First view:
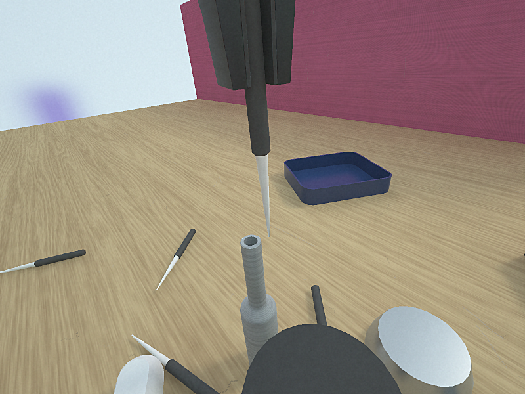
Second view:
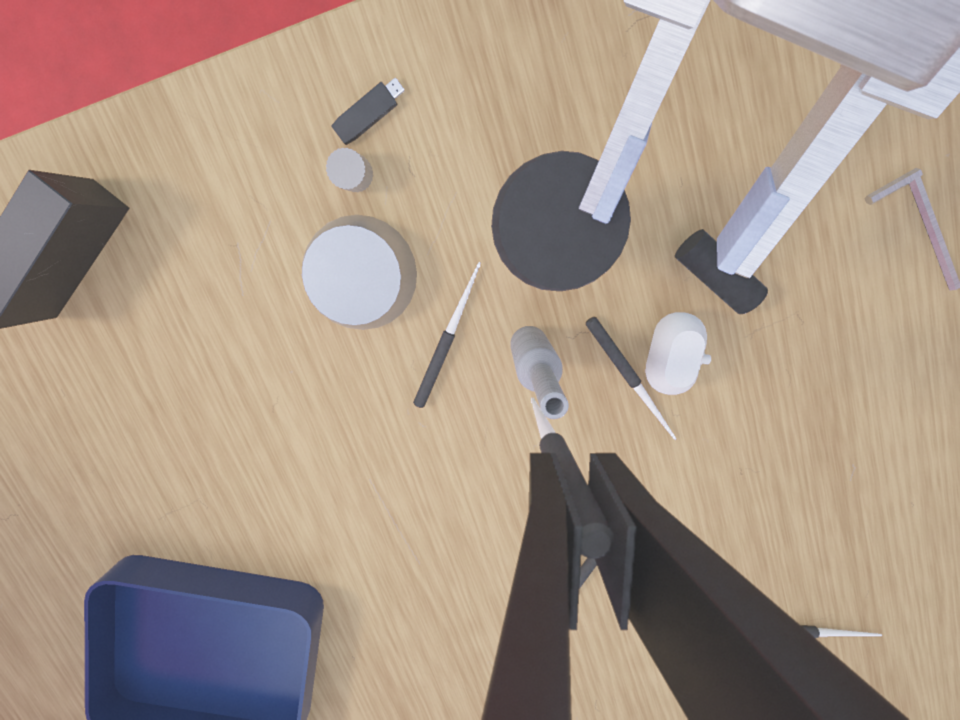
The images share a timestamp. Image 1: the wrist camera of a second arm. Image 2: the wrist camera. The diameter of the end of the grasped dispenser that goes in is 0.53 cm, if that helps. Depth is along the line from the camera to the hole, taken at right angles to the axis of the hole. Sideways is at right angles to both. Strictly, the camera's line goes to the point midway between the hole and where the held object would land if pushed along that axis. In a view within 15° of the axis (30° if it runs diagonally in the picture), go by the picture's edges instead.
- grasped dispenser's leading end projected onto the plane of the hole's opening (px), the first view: (269, 240)
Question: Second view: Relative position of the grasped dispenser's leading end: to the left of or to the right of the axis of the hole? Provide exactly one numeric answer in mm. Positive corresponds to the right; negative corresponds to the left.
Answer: -7.0
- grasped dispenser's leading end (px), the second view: (532, 398)
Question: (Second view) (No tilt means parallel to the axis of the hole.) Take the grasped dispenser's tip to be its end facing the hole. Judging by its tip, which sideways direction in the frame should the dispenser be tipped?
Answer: Right
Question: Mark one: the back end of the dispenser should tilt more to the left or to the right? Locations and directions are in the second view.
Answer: left
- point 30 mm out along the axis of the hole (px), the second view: (567, 436)
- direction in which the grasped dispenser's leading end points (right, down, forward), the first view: [0.09, 0.85, 0.52]
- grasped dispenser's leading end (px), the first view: (269, 236)
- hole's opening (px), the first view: (250, 240)
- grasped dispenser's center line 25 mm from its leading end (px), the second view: (542, 421)
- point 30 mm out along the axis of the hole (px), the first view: (244, 189)
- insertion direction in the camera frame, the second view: [0.01, -0.24, 0.97]
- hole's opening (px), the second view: (554, 406)
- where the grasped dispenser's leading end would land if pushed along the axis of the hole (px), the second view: (531, 396)
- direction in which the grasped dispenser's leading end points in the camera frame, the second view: [-0.03, -0.22, 0.98]
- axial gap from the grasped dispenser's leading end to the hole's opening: 2.6 mm
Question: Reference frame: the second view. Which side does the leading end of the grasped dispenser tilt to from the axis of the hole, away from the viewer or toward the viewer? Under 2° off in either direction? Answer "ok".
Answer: ok
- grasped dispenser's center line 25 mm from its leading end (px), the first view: (265, 194)
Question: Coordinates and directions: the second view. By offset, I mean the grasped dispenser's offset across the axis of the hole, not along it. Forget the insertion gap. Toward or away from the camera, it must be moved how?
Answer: Away from the camera
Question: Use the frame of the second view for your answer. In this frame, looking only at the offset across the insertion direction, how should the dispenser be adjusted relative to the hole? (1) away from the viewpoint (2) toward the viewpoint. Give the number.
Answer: 1
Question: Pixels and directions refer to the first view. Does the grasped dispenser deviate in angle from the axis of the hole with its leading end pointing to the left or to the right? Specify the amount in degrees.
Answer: 1° right
